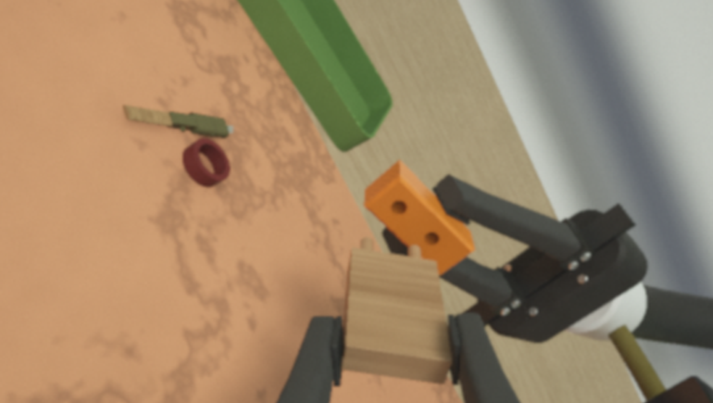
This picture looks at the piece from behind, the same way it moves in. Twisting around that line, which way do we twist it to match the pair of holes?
Clockwise.
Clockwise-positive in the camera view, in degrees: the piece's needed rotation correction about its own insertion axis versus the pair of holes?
35.2°
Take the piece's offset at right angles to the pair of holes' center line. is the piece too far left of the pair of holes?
yes
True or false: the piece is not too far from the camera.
False
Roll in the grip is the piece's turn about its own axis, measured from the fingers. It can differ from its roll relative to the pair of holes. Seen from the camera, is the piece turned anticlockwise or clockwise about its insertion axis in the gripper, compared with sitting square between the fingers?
Clockwise
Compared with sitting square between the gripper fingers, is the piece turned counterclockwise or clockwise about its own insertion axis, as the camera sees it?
Clockwise
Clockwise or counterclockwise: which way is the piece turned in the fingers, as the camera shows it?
clockwise
